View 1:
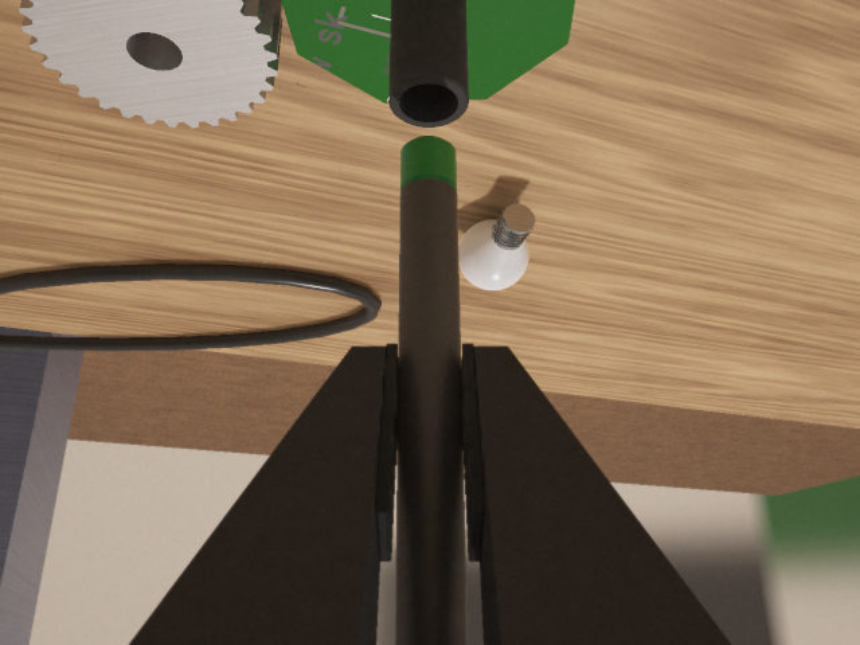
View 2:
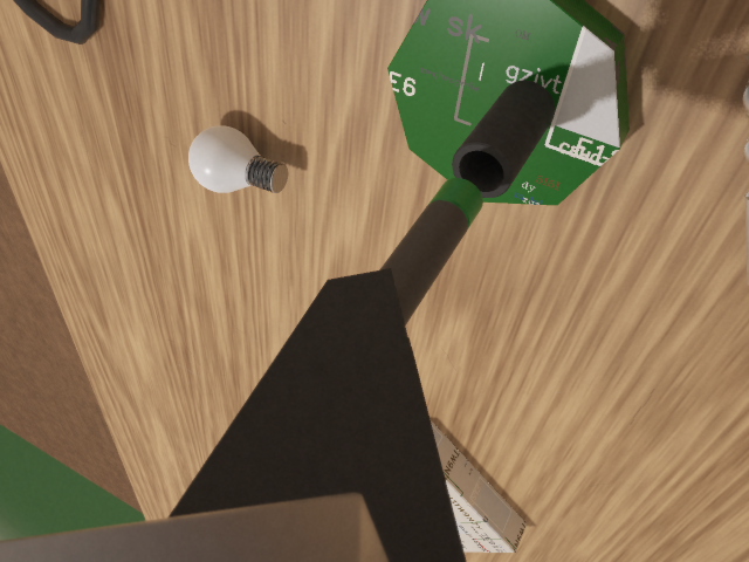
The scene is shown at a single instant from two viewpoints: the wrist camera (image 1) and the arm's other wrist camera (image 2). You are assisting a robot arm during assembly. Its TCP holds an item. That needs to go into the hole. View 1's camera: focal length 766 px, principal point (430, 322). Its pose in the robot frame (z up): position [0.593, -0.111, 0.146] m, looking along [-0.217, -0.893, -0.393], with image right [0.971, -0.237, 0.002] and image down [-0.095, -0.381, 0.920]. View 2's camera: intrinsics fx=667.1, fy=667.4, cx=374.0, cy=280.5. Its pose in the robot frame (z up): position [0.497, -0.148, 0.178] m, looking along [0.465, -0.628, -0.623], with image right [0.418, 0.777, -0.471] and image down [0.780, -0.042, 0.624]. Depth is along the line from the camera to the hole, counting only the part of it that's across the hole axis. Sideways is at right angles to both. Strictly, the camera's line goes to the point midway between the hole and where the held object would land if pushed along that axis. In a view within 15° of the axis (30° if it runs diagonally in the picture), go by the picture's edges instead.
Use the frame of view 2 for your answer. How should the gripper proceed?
It's lined up and straight, so slide it straight in.
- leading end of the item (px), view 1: (428, 149)
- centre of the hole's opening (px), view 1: (428, 103)
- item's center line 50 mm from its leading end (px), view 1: (429, 396)
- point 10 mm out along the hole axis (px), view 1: (428, 145)
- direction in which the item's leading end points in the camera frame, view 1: [-0.01, -0.92, 0.40]
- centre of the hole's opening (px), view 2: (481, 171)
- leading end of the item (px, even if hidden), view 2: (463, 195)
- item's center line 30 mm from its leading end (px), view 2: (408, 273)
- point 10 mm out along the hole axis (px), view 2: (465, 193)
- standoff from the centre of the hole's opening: 11 mm
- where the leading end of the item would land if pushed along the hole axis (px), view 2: (480, 171)
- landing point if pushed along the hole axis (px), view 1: (428, 104)
